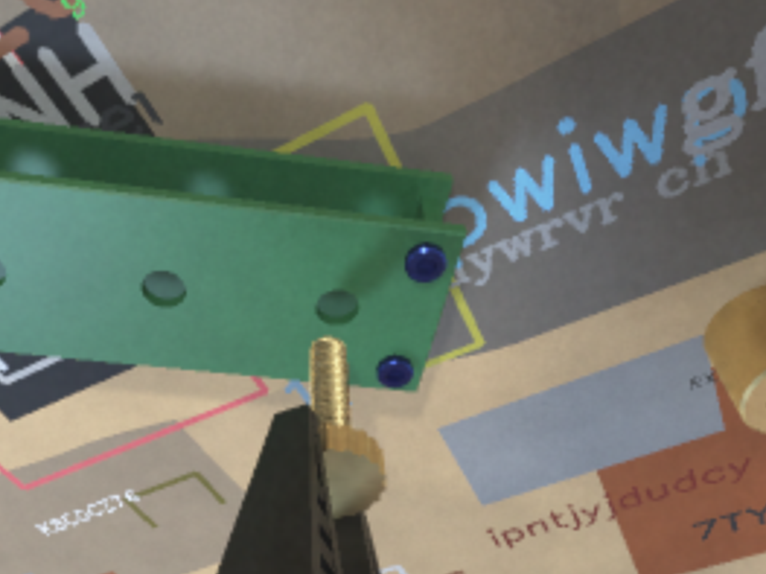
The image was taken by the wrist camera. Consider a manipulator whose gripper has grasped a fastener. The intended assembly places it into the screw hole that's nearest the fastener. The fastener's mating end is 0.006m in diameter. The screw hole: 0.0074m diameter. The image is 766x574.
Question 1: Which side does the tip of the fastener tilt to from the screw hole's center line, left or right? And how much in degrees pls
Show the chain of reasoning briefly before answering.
Tip at [328, 350]
20 mm back along its center line: [331, 439]
If it were straight, that would be at [331, 439]
The difference has a component of 0.0 px right
At about 6.97 px/mm, that's 0.0 / 6.97 = 0.0 mm
Its back end leans asin(0.0 / 20) = 0° that way
=> 0°
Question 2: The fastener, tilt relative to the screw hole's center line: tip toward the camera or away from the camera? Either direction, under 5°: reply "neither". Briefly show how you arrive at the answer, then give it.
Tip at [328, 350]
20 mm back along its center line: [331, 439]
If it were straight, that would be at [331, 439]
The difference has a component of 0.0 px away from the camera
At about 4.87 px/mm, that's 0.0 / 4.87 = 0.0 mm
Its back end leans asin(0.0 / 20) = 0° that way
=> neither
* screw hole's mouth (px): [337, 308]
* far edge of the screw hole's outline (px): [338, 325]
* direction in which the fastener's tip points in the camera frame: [0.00, -0.71, 0.70]
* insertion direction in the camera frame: [0.00, -0.71, 0.70]
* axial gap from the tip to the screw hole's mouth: 10.2 mm
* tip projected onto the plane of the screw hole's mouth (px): [326, 311]
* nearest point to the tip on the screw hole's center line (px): [339, 346]
